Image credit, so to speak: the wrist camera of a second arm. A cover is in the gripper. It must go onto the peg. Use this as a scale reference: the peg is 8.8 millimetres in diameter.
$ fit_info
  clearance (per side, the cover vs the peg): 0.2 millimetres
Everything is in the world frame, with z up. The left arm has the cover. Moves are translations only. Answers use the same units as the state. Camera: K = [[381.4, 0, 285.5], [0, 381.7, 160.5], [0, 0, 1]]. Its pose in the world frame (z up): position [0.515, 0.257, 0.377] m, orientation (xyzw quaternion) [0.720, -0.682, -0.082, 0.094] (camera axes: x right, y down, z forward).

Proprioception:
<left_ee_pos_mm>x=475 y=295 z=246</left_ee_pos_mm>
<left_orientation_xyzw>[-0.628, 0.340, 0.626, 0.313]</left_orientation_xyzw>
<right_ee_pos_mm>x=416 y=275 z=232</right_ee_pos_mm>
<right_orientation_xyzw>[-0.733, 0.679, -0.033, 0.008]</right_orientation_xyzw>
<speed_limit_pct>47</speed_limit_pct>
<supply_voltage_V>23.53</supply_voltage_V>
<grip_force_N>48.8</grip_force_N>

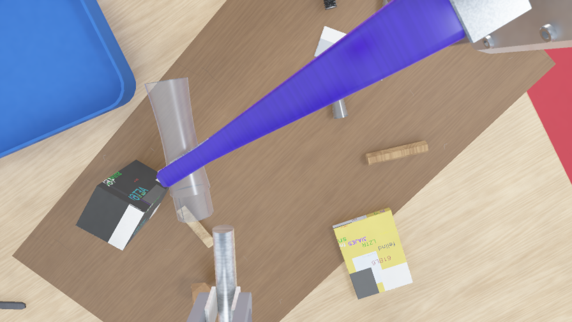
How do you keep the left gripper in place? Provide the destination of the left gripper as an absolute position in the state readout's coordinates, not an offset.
x=475 y=295 z=246

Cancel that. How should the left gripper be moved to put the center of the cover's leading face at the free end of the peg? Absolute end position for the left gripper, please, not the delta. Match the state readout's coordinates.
x=463 y=287 z=231
